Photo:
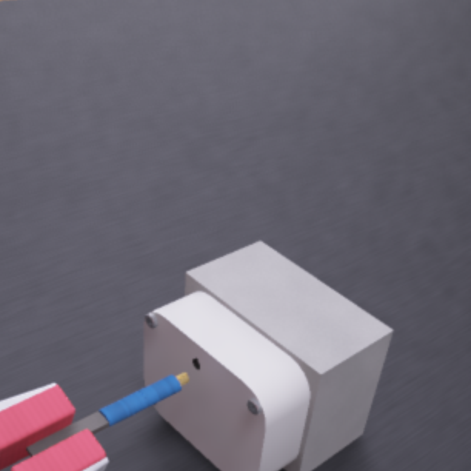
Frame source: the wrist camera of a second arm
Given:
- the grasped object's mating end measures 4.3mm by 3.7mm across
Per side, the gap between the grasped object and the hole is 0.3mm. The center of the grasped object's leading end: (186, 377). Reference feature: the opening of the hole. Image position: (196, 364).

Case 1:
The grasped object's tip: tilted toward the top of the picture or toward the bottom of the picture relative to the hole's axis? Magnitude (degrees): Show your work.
Tip at (186, 377)
50 mm back along its center line: (55, 442)
If it were straight, that would be at (57, 445)
The difference has a component of 3.4 px toward the top of the picture
At about 3.28 px/mm, that's 3.4 / 3.28 = 1.0 mm
Its tail end leans asin(1.0 / 50) = 1° that way, so its tip points toward the bottom of the picture
Final answer: 1 degree down

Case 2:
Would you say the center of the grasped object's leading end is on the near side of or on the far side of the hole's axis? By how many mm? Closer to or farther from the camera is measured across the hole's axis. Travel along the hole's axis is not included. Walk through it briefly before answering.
Tip at (186, 377), hole at (196, 364)
Gap along the axis ≈ 2.8 mm
Pushed straight in, it lands at (192, 374)
Its miss has a component of 8.5 px to the far side
Scale that way ≈ 1.43 px/mm
Offset = 8.5 / 1.43 = 5.9 mm
Final answer: 5.9 mm to the far side

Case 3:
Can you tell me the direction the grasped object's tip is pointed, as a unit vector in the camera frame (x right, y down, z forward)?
[0.72, -0.40, 0.56]

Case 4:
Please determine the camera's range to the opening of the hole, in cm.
24.6 cm

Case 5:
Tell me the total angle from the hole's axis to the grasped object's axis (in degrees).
1

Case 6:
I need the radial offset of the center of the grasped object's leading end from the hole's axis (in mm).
6.4
